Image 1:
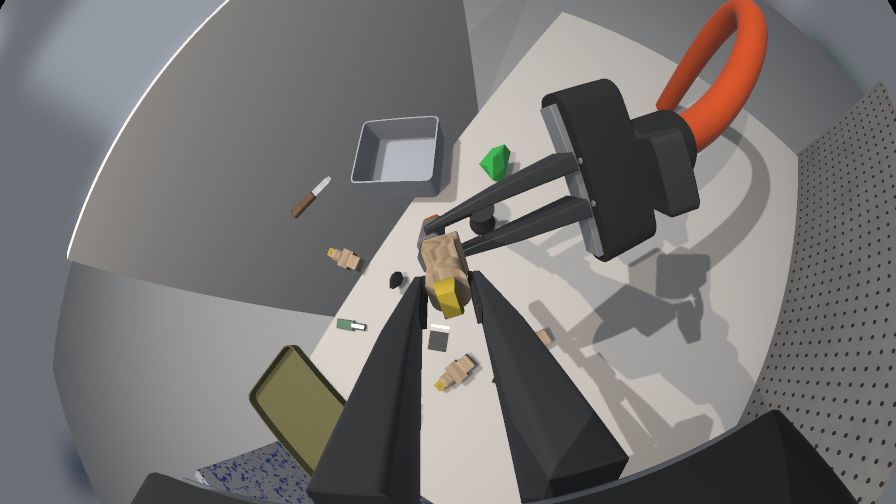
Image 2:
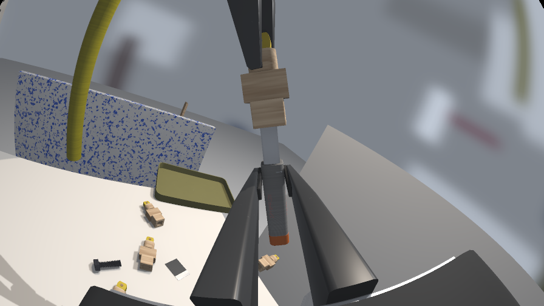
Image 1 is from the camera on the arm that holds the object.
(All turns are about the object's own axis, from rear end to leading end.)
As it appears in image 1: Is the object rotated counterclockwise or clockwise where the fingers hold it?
Counterclockwise

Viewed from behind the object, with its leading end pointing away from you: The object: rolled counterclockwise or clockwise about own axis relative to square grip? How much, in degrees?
Counterclockwise, 12°

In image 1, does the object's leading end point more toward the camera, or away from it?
Away

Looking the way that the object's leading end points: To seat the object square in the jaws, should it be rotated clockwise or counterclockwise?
Clockwise

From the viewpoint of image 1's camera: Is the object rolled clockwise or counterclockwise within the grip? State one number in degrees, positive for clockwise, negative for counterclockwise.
-12
